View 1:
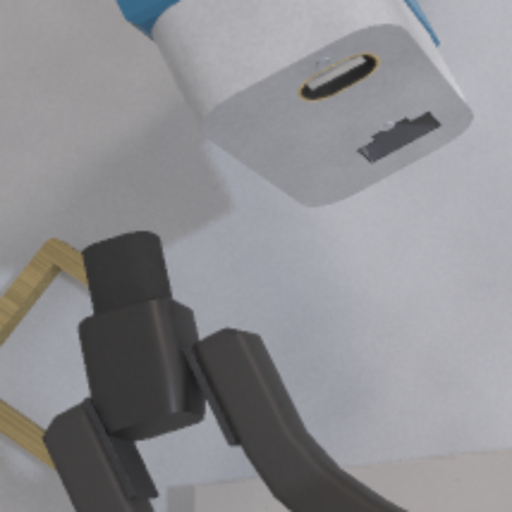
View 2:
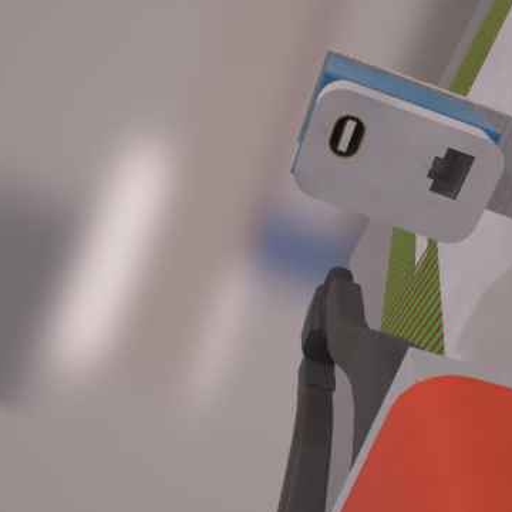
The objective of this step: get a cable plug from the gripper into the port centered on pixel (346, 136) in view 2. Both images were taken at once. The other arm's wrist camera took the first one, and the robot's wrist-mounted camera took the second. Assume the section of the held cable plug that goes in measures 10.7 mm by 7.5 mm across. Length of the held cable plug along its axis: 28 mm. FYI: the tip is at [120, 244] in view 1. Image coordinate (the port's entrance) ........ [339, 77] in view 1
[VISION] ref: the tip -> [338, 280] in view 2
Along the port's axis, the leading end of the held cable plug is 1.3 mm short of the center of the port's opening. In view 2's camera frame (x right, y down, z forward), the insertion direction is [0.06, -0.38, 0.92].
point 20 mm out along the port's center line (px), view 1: [401, 193]
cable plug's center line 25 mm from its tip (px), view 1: [153, 403]
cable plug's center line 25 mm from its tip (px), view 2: [326, 338]
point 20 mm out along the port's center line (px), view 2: [346, 155]
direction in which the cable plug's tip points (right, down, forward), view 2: [0.16, -0.55, 0.82]
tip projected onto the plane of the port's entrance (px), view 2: [338, 278]
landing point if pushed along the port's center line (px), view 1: [117, 237]
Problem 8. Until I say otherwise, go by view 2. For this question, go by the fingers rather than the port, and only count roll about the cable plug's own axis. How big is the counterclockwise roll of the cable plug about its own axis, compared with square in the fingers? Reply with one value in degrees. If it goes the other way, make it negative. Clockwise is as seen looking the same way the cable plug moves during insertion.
-1
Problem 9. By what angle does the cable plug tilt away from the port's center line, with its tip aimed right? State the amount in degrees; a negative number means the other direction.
6
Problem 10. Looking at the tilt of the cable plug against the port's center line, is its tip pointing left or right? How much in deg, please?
right, 6 degrees
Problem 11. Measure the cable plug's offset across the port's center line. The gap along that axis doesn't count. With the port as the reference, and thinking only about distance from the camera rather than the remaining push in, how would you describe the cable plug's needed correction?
Closer to the camera
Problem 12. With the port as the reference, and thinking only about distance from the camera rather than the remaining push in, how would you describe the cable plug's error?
Further from the camera than the target
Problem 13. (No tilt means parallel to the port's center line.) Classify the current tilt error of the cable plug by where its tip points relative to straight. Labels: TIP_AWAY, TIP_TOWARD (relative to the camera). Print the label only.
TIP_TOWARD
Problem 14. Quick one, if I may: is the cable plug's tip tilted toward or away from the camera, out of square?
Toward
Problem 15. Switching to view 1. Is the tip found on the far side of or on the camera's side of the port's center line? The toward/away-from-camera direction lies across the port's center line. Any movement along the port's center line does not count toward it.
far side
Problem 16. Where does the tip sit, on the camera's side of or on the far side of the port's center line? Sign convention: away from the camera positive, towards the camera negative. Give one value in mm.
21
